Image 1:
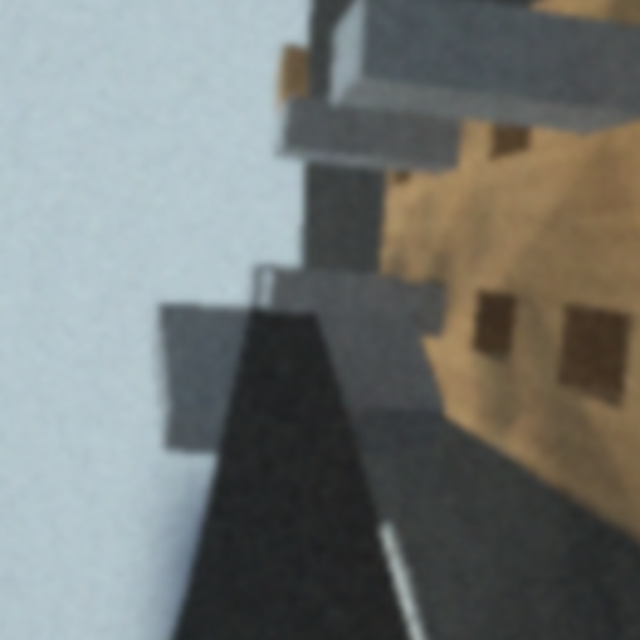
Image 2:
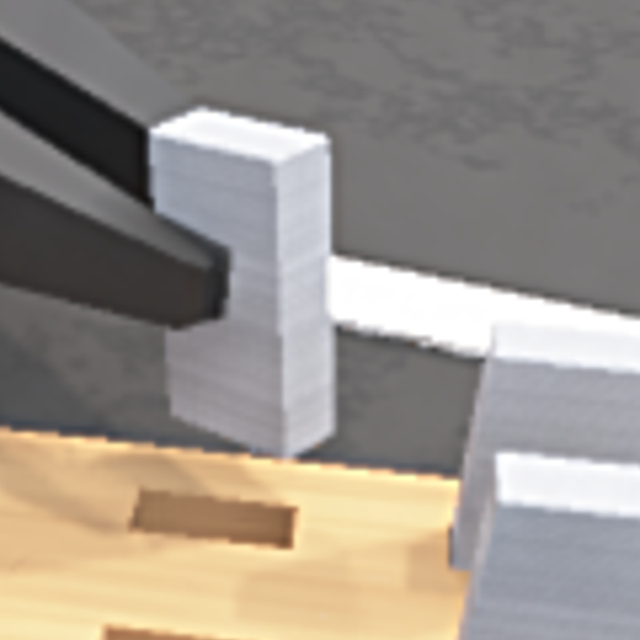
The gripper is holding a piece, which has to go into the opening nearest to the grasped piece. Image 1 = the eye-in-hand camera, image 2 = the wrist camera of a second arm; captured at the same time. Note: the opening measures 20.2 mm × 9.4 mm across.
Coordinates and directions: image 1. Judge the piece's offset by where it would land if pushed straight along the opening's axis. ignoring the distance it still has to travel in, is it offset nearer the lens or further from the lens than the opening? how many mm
further from the lens, 3.7 mm
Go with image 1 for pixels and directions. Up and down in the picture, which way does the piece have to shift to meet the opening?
Up
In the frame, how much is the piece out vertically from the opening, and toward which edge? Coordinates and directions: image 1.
8.2 mm, toward the bottom edge
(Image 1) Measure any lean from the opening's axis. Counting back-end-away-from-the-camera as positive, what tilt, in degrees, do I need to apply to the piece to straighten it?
8 degrees
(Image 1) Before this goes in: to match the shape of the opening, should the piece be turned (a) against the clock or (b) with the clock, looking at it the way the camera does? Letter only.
a
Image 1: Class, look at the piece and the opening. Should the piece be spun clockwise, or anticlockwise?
anticlockwise
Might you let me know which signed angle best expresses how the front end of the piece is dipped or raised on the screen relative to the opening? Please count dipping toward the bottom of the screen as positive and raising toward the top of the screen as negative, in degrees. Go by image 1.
-4°
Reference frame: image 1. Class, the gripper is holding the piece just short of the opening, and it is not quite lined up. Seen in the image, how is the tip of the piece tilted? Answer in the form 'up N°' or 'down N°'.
up 4°
